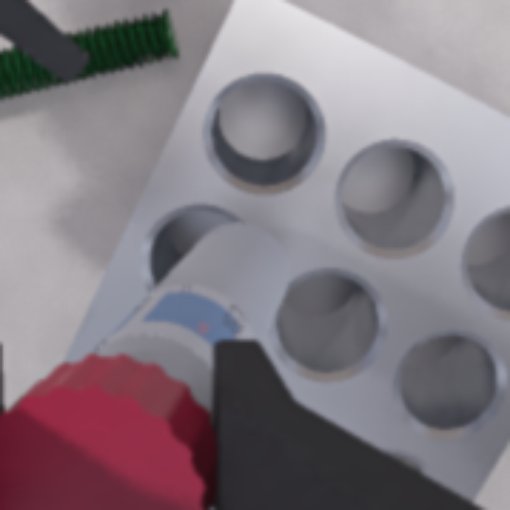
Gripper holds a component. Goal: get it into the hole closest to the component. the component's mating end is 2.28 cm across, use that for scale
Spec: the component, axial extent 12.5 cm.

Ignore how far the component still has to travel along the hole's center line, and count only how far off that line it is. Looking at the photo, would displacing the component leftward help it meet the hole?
Yes

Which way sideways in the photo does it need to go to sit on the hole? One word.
left

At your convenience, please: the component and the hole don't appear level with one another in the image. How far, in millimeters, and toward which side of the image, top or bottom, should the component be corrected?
Toward the bottom, 2.5 mm

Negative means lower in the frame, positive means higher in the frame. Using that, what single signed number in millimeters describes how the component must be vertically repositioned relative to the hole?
-2.5 mm

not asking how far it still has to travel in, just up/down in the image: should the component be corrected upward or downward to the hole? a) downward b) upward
a

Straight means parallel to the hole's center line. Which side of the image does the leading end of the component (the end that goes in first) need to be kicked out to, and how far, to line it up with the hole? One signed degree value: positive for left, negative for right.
7°

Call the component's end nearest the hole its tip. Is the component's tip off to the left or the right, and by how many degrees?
The right, 7°
